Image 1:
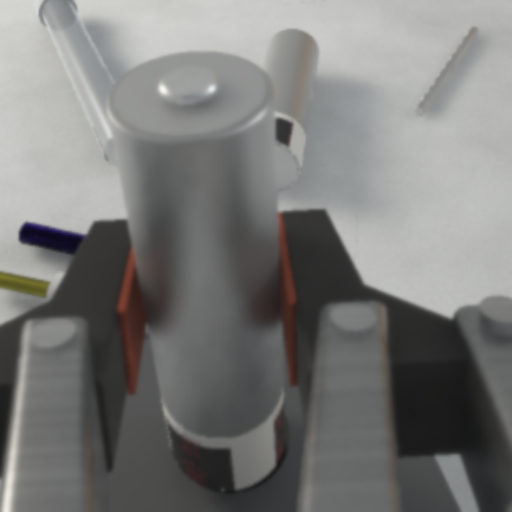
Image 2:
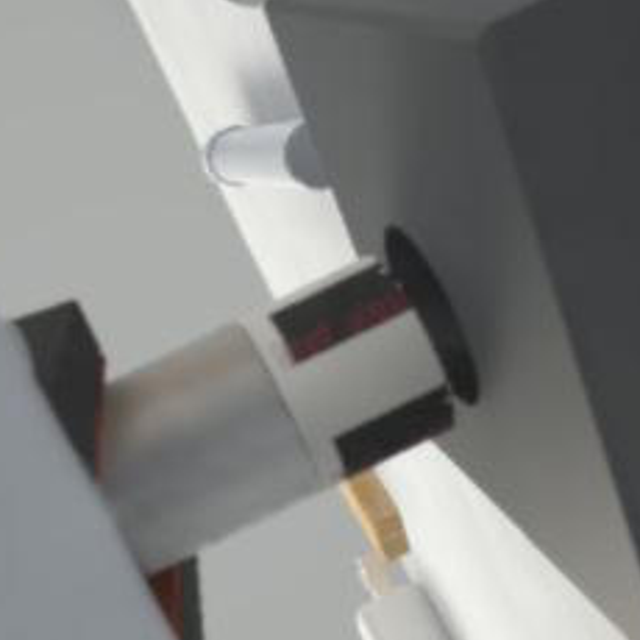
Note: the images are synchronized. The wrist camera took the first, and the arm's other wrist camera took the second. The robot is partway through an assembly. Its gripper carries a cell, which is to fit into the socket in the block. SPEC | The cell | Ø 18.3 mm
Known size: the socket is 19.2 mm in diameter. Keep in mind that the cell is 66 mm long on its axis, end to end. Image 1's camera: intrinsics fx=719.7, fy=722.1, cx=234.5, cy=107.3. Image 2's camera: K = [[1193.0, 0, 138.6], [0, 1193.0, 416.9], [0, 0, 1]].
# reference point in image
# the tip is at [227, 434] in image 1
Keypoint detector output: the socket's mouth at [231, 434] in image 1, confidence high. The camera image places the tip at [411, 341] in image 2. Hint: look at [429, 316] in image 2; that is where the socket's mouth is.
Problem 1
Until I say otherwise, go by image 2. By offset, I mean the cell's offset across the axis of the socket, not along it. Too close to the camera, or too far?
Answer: Too close.
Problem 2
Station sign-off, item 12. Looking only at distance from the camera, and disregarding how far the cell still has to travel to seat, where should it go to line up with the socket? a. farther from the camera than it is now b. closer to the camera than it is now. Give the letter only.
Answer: a
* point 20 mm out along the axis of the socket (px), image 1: [225, 356]
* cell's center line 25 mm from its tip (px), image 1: [216, 331]
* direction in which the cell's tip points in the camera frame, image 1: [0.06, 0.83, 0.56]
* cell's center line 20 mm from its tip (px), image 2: [220, 433]
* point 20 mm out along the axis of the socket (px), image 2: [239, 405]
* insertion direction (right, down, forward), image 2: [0.90, -0.43, -0.03]
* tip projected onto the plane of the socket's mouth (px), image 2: [438, 328]
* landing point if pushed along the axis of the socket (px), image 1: [228, 444]
